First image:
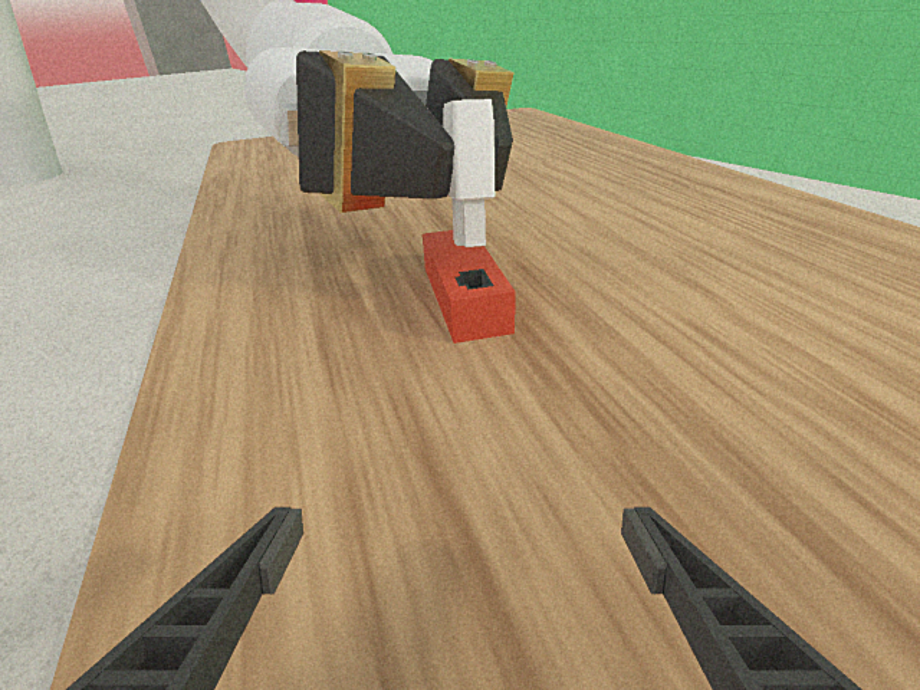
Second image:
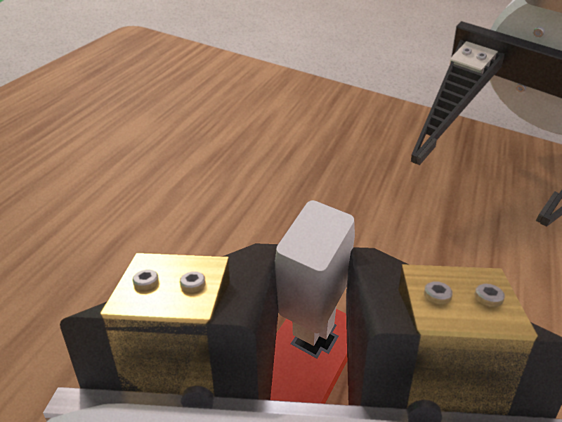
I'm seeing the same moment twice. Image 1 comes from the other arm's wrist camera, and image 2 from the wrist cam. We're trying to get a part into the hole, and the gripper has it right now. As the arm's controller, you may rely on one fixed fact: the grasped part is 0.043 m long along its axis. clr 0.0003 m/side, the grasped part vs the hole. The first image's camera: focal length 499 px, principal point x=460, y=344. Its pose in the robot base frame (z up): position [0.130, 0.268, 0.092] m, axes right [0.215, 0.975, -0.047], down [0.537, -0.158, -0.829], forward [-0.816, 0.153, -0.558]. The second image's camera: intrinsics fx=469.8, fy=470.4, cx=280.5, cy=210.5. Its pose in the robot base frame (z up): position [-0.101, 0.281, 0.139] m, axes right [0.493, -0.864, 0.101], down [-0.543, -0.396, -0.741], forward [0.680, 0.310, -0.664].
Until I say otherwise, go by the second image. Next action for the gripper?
Tilt the part's upper end 5.3 degrees right and 10.2 degrees away from the camera, pivoting on its leading end. Shift the part 1.1 mm right and 4.4 mm away from the camera. Then push it straight in.
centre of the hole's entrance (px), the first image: x=475, y=278
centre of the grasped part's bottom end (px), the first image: x=471, y=243
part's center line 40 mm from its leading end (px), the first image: x=467, y=111
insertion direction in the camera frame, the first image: [0.05, 0.83, 0.56]
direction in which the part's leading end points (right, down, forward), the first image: [0.04, 0.92, 0.38]
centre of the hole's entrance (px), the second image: x=314, y=334
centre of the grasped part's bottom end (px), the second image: x=312, y=323
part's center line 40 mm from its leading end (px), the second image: x=315, y=240
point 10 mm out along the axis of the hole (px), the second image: x=319, y=314
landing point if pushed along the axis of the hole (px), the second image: x=307, y=345
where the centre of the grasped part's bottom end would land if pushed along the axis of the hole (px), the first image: x=472, y=273
